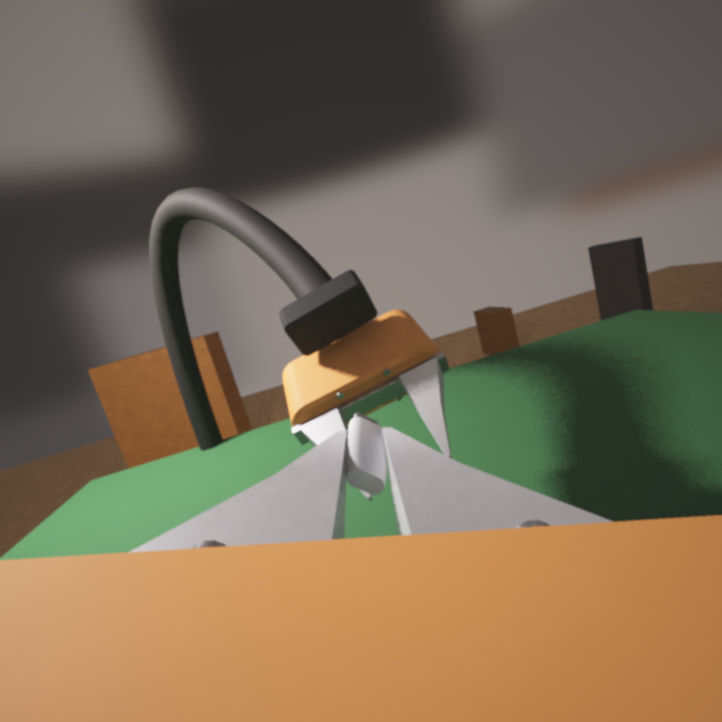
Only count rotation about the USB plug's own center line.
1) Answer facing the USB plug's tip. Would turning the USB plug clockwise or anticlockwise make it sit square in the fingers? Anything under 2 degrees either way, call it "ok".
clockwise

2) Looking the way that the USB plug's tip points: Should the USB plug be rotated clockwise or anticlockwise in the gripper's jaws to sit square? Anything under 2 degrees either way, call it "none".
anticlockwise

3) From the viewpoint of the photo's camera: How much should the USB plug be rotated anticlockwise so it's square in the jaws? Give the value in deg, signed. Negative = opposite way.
28

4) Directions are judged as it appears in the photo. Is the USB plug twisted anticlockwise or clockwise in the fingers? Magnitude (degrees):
28 degrees clockwise
